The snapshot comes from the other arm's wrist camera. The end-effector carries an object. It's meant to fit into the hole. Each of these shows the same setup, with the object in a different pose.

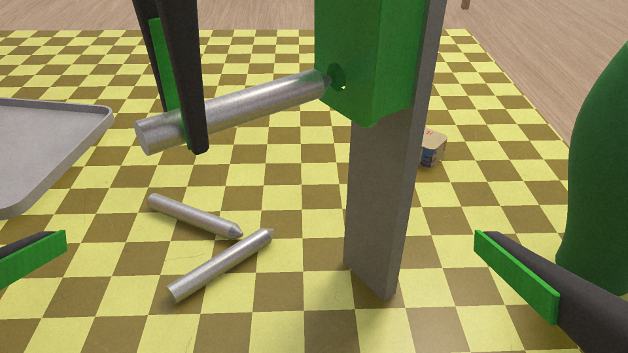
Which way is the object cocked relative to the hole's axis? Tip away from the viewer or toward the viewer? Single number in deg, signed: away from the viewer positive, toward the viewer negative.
0
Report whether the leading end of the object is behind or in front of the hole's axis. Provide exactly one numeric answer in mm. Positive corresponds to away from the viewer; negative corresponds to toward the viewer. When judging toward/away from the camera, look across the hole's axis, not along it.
0.0
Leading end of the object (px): (329, 79)
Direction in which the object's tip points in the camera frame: [0.80, -0.36, 0.48]

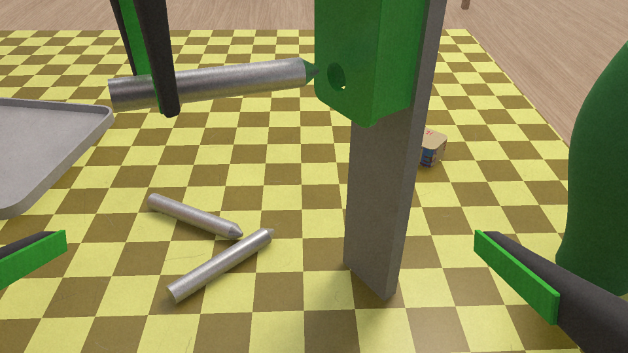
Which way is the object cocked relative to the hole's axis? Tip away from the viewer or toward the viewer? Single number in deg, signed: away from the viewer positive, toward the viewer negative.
-13
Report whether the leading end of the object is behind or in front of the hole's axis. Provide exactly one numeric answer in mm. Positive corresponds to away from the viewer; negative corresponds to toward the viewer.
+1.5
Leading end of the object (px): (317, 70)
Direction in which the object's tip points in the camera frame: [0.93, -0.19, 0.31]

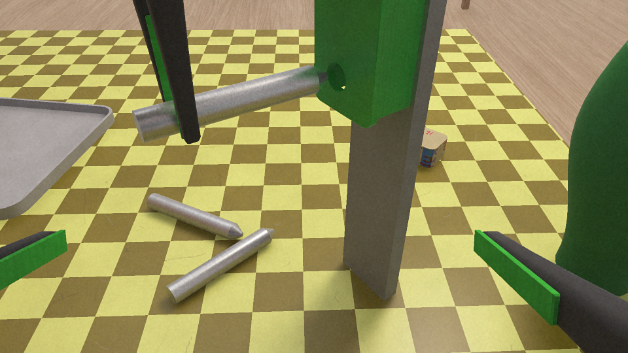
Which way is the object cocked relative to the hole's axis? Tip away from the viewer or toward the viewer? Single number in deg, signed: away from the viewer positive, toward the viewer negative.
-5
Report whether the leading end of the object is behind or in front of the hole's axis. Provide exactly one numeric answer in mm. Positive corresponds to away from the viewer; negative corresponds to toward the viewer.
+5.2
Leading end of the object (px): (326, 75)
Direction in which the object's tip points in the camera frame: [0.85, -0.32, 0.41]

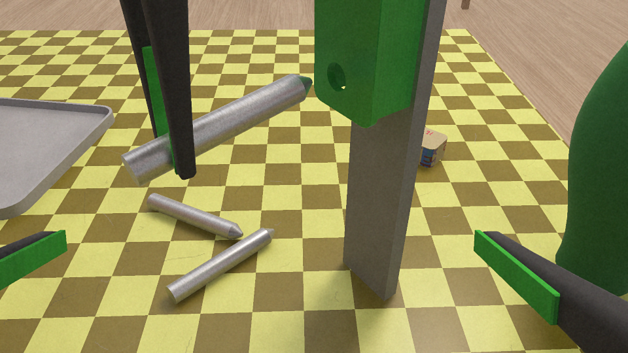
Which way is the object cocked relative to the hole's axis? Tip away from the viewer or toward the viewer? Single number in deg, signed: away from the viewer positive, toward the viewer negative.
-1
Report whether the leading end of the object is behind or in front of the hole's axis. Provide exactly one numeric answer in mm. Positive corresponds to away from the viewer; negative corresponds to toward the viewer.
+3.7
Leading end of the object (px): (310, 80)
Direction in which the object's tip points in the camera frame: [0.76, -0.48, 0.44]

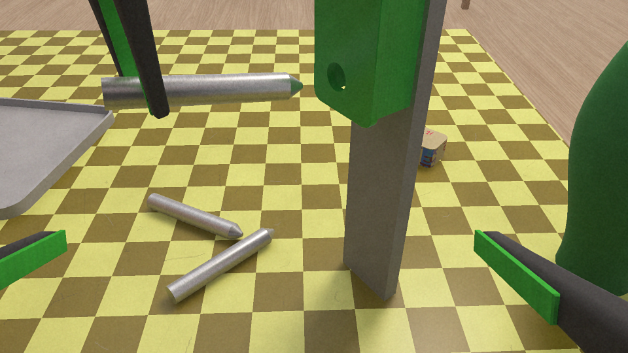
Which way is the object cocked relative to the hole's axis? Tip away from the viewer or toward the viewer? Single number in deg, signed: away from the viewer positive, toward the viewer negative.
-9
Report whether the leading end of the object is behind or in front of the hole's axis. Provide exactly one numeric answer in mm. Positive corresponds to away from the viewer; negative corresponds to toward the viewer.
+15.1
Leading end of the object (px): (301, 85)
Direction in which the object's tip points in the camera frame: [0.92, -0.12, 0.38]

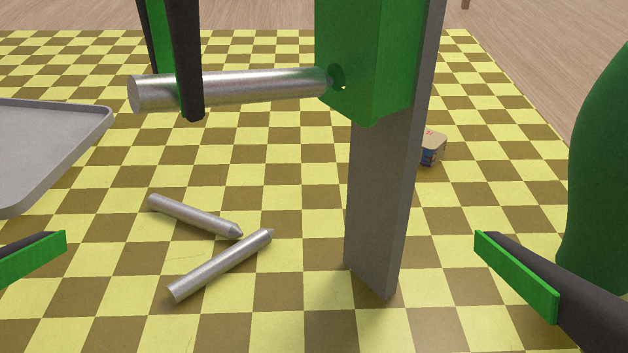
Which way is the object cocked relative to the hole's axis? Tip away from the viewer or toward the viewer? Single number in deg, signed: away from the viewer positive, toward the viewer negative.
+5
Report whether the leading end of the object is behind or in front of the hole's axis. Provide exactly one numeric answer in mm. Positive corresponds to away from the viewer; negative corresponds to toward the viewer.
-1.6
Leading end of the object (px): (331, 80)
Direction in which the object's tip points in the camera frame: [0.79, -0.18, 0.59]
